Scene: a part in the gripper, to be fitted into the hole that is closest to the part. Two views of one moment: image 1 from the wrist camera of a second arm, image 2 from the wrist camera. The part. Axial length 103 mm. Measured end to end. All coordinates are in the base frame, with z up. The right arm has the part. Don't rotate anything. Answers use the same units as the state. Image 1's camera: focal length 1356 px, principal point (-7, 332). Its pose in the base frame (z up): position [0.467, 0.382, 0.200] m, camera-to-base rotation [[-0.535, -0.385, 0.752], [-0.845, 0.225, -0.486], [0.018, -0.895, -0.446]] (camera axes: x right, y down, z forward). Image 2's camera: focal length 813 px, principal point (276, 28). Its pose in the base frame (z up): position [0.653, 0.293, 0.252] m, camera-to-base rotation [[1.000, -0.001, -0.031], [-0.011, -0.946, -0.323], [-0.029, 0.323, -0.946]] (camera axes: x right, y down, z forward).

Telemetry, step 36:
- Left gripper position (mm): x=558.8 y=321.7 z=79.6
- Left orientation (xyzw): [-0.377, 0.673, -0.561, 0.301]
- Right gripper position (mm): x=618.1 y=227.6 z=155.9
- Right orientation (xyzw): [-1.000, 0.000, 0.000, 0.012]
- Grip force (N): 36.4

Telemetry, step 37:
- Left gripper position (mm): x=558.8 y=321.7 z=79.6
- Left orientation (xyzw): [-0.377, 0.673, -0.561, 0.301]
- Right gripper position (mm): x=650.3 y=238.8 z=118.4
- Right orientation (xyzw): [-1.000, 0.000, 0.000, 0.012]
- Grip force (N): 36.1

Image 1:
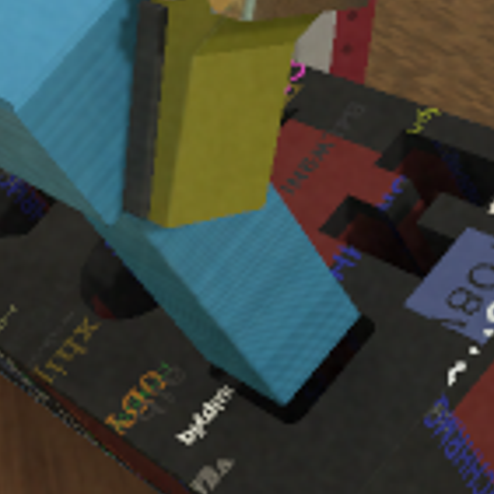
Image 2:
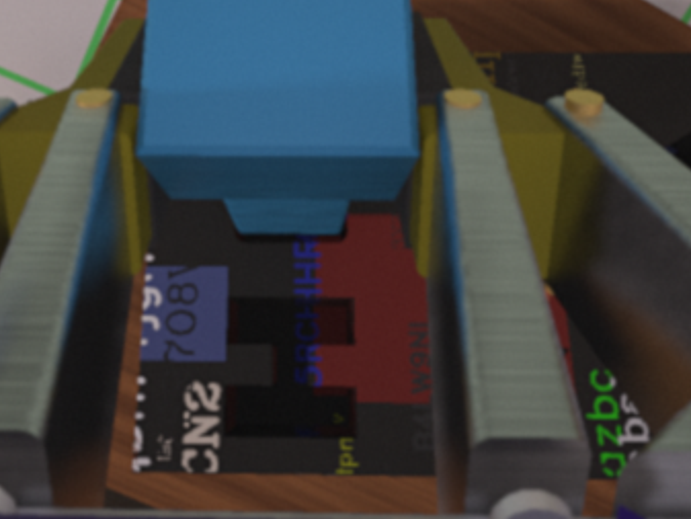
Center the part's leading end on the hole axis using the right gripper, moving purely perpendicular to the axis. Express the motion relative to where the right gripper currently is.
x=0.3 y=0.0 z=0.0

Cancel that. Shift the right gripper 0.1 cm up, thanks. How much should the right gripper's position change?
x=0.0 y=0.0 z=1.0

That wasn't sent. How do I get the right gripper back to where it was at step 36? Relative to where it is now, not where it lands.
x=-32.2 y=-11.2 z=37.5
